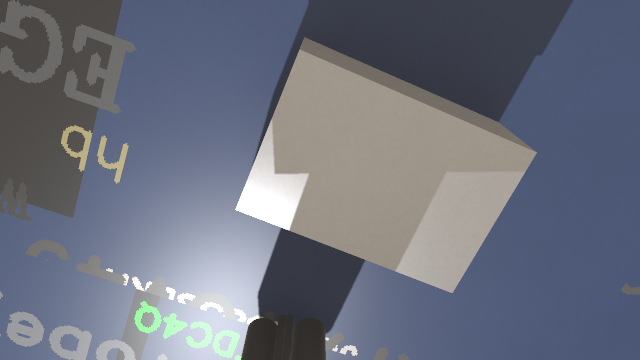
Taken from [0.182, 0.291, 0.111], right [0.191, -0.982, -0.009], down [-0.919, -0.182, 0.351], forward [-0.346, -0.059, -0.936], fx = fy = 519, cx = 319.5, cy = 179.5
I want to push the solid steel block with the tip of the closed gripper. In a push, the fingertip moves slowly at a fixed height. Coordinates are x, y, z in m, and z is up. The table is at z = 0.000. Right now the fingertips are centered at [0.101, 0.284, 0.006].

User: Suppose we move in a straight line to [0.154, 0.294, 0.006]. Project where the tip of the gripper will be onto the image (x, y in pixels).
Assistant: [285, 127]

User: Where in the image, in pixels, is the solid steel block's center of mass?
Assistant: [376, 162]

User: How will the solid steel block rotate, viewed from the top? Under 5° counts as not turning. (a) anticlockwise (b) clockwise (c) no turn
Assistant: b
